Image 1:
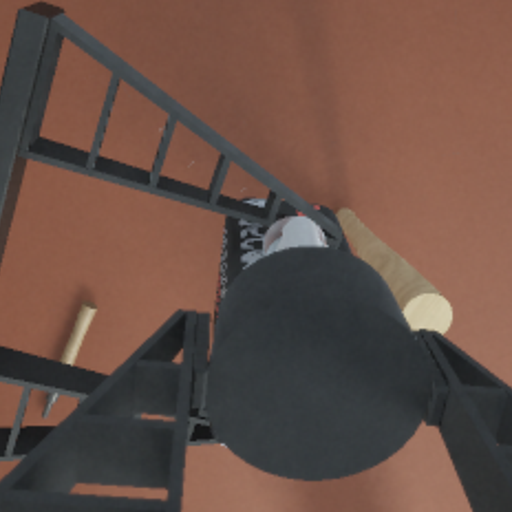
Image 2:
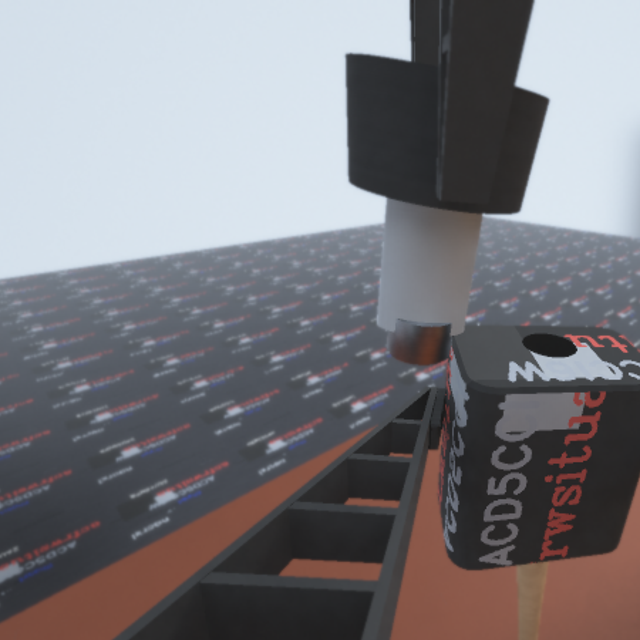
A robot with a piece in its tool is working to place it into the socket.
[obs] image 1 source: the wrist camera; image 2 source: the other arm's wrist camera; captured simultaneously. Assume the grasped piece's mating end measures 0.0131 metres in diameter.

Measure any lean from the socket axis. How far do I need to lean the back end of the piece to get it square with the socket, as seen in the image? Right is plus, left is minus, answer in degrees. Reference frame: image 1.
2°
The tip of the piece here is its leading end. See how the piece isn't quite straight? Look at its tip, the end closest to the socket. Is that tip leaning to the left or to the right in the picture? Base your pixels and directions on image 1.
Right
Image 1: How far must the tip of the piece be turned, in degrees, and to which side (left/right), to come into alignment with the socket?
2 degrees, left
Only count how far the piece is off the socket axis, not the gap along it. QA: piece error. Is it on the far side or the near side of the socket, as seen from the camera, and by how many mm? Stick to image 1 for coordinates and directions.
Near side, 33 mm
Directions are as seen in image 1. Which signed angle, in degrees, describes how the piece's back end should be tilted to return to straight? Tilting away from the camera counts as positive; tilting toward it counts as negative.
-3°
